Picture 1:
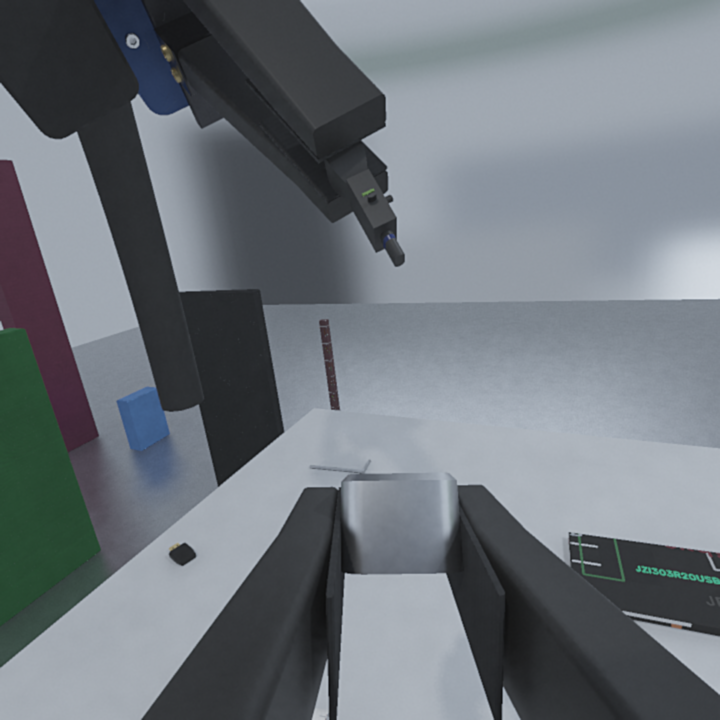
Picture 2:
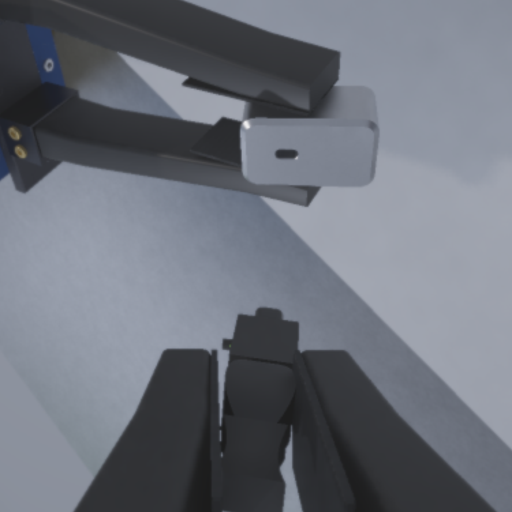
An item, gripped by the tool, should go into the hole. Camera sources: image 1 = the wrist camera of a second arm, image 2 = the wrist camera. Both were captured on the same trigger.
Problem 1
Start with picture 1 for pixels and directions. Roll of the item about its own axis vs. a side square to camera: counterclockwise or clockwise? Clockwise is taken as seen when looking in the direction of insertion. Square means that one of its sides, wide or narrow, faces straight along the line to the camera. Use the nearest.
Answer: counterclockwise
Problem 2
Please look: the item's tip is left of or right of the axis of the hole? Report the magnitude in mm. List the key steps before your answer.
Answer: Tip at [399, 260], hole at [392, 475]
Gap along the axis ≈ 46.2 mm
Pushed straight in, it lands at [409, 475]
Its miss has a component of 16.5 px right
Scale that way ≈ 5.16 px/mm
Offset = 16.5 / 5.16 = 3.2 mm
So: right, 3.2 mm
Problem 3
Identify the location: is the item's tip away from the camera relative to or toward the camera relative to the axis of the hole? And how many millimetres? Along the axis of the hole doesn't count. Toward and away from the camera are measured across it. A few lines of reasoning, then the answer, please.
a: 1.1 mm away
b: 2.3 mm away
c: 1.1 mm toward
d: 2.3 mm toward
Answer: Picture 1: tip at [399, 260], hole at [392, 475]
Picture 2: tip at [269, 313], hole at [286, 154]
Let g be the gap along the axis, d the offset away from picture 1's camera, and s the offset to the right in picture 1
s ≈ 3.2 mm
In picture 1 it looks 46.2 mm out along the axis: 1.0 g - 0.04 d = 46.2
In picture 2 it looks -1.2 mm across the axis (right is positive): 1.0 d - 0.03 s = -1.2
Solving: g = 46.2 mm, d = -1.1 mm
So: c
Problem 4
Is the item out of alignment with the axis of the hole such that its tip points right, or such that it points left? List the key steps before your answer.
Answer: Tip at [399, 260]
30 mm back along its center line: [343, 160]
If it were straight, that would be at [395, 149]
The difference has a component of 52.1 px left
At about 4.16 px/mm, that's 52.1 / 4.16 = 12.5 mm
Its tail end leans asin(12.5 / 30) = 25° that way, so its tip points right
So: right
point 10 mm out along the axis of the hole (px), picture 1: [391, 424]
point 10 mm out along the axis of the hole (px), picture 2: [284, 180]
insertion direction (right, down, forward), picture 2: [0.17, -0.63, 0.76]
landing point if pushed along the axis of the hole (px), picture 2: [281, 164]
